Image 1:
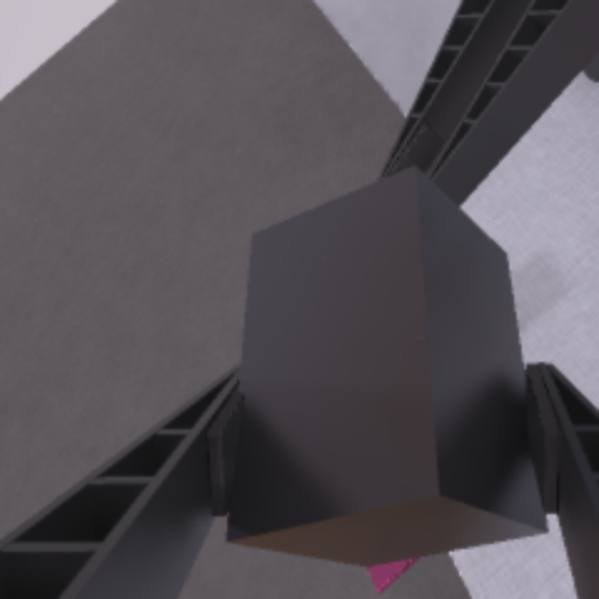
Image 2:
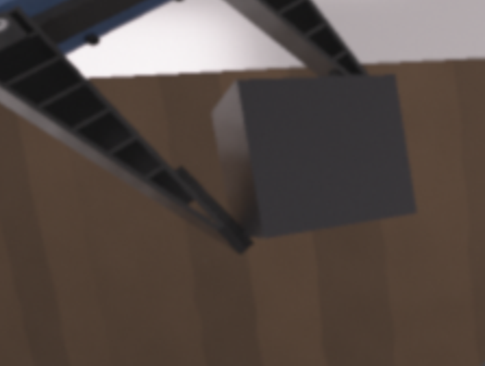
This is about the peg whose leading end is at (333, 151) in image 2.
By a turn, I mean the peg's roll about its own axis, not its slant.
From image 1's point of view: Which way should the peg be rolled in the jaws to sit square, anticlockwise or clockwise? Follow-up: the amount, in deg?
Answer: 29.8 degrees clockwise
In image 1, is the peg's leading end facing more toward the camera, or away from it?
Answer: away
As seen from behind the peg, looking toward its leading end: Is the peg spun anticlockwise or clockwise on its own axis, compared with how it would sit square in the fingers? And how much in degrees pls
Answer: 29.8 degrees anticlockwise
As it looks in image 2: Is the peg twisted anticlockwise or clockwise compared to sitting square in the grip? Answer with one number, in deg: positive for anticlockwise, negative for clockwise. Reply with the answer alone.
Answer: -29.8
